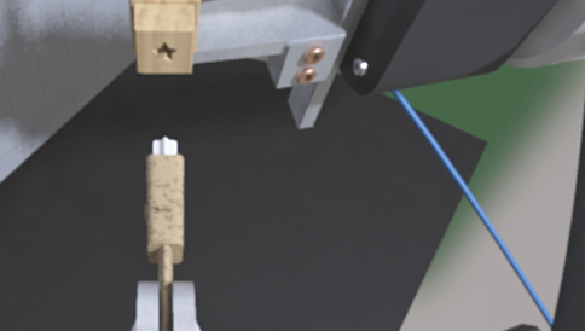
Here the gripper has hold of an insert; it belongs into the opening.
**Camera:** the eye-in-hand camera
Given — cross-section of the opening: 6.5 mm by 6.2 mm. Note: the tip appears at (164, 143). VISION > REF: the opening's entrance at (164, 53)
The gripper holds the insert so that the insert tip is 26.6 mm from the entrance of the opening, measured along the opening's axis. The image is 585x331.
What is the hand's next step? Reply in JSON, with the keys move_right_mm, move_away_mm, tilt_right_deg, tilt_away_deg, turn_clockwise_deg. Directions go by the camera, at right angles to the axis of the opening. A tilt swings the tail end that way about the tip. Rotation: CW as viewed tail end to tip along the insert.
{"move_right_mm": 0.0, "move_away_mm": 0.0, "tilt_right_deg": 0, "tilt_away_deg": 0, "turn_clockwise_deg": 0}

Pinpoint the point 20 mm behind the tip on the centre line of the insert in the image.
(165, 220)

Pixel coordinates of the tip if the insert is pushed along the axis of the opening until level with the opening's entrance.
(164, 53)

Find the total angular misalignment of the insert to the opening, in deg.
0
